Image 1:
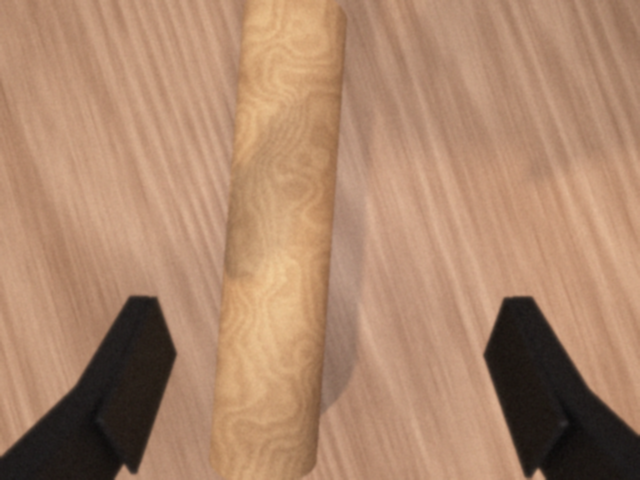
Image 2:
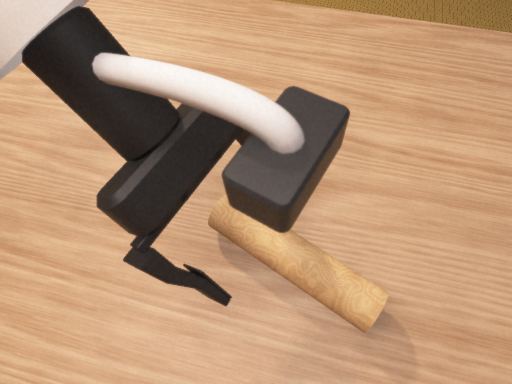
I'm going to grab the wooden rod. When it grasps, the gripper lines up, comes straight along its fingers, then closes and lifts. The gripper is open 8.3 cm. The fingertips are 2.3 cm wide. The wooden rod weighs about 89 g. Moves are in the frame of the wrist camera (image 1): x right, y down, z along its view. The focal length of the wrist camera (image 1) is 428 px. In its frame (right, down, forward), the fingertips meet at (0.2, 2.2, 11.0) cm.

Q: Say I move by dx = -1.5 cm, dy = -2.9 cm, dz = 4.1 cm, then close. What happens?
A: It's held firmly, and lifts cleanly.

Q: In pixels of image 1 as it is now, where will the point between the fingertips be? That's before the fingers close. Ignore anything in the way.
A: (284, 221)

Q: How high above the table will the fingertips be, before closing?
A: 1.3 cm

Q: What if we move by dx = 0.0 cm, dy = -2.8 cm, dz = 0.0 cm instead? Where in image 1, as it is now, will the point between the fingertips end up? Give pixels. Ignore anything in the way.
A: (328, 216)

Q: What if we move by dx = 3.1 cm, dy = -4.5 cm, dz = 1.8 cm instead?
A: (431, 163)

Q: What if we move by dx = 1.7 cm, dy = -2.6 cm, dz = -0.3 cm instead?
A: (396, 225)

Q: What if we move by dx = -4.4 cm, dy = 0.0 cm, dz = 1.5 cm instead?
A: (175, 316)

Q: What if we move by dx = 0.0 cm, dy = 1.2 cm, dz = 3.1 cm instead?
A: (327, 344)

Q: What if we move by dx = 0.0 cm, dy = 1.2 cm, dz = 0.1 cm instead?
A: (328, 372)
